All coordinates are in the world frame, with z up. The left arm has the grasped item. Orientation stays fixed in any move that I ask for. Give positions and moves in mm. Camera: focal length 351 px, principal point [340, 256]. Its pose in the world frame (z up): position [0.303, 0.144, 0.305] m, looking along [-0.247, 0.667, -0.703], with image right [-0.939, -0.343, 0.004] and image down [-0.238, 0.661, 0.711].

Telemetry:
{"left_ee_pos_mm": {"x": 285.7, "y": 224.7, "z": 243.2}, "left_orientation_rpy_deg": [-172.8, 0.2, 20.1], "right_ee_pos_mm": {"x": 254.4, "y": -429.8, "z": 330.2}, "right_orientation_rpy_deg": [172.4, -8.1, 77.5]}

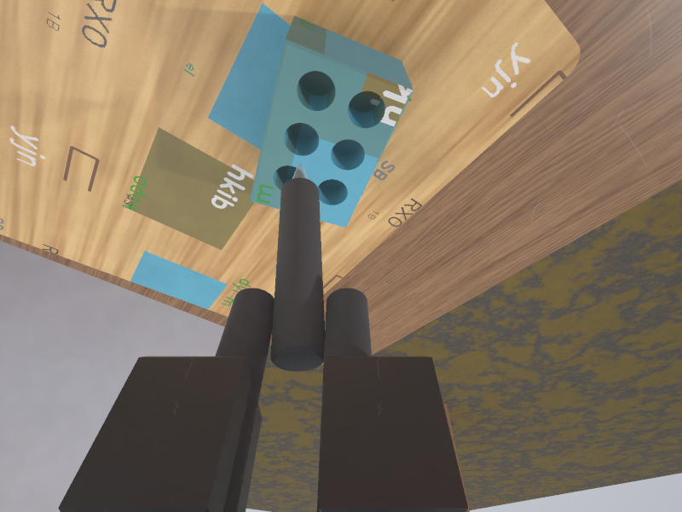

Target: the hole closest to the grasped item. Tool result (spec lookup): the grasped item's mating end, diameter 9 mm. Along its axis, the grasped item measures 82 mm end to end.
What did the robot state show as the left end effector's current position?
{"x": 285.7, "y": 224.7, "z": 243.2}

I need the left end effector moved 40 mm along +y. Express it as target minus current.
{"x": 0.0, "y": 40.0, "z": 0.0}

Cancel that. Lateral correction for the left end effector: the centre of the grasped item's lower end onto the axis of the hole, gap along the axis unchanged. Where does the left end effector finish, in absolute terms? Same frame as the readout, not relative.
{"x": 286.6, "y": 225.8, "z": 243.2}
